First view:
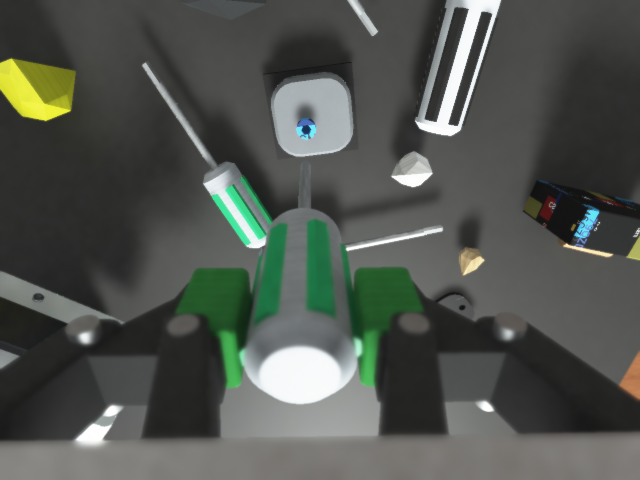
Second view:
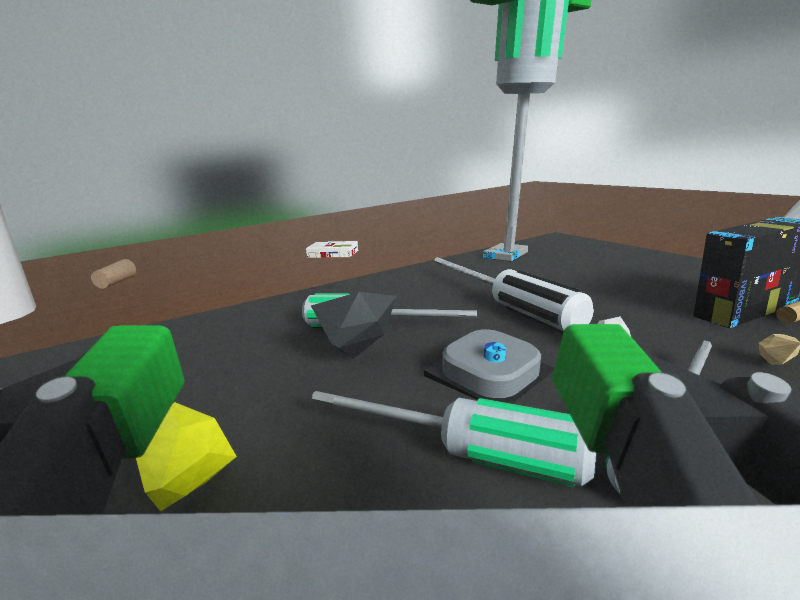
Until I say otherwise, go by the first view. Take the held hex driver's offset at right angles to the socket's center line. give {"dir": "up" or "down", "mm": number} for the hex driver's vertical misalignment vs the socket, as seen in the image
{"dir": "down", "mm": 2.9}

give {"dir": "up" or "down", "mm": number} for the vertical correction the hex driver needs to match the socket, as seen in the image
{"dir": "up", "mm": 2.9}
